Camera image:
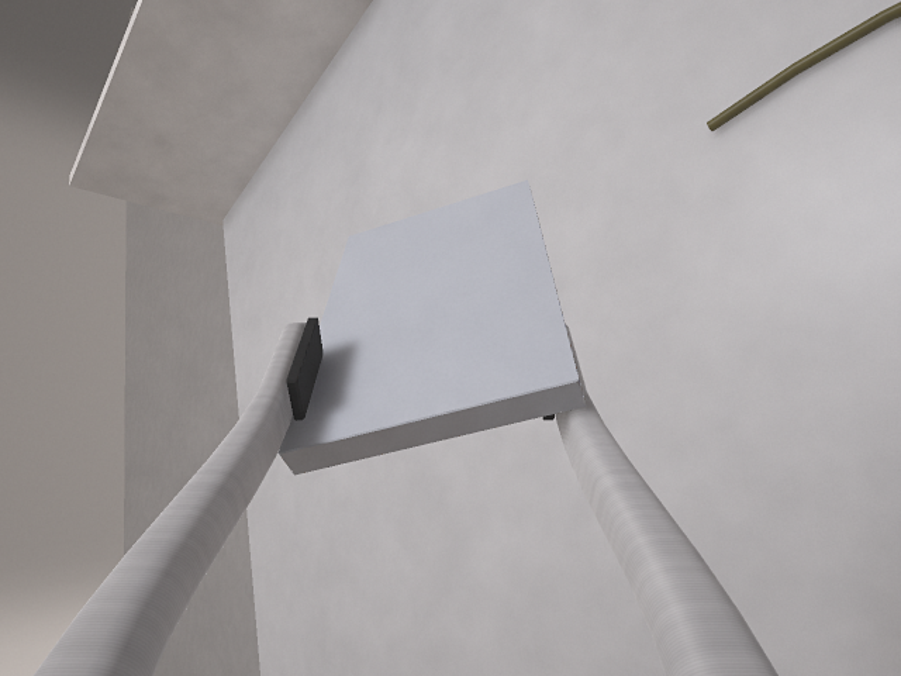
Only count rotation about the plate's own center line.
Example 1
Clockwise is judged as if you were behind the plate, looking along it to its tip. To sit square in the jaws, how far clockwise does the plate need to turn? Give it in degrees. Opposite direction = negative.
19
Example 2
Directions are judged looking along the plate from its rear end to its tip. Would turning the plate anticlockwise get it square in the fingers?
no
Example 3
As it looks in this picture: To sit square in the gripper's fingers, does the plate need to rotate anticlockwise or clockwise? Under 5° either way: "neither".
clockwise
